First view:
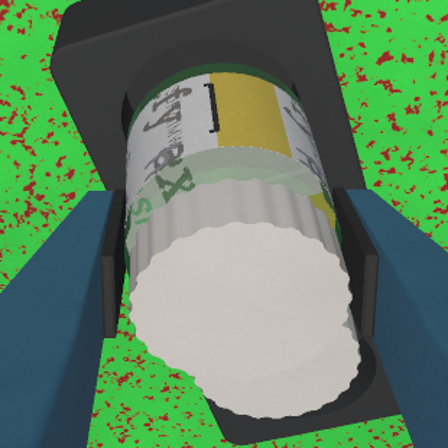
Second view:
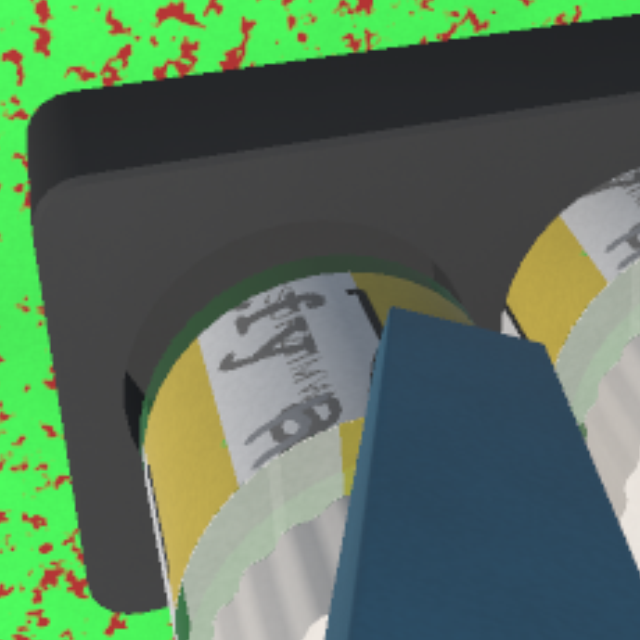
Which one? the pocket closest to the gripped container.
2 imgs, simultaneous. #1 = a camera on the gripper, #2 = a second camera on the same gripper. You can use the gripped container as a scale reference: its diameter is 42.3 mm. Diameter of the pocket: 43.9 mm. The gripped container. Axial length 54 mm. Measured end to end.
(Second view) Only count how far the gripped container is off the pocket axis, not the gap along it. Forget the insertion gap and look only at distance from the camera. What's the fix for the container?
Move it away from the camera.

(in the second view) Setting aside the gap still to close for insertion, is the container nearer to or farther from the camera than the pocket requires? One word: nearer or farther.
nearer
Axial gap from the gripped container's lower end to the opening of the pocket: 8.1 mm
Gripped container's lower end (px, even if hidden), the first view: [217, 137]
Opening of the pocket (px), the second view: [302, 376]
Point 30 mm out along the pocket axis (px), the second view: [355, 534]
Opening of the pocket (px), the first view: [211, 119]
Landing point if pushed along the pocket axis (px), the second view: [304, 367]
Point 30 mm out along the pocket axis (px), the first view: [215, 195]
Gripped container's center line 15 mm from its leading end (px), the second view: [345, 479]
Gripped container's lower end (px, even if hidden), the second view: [317, 405]
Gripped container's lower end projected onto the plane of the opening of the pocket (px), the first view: [216, 118]
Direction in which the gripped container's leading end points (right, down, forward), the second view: [-0.29, -0.34, 0.89]
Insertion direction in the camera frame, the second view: [-0.27, -0.38, 0.89]
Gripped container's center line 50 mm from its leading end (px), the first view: [238, 289]
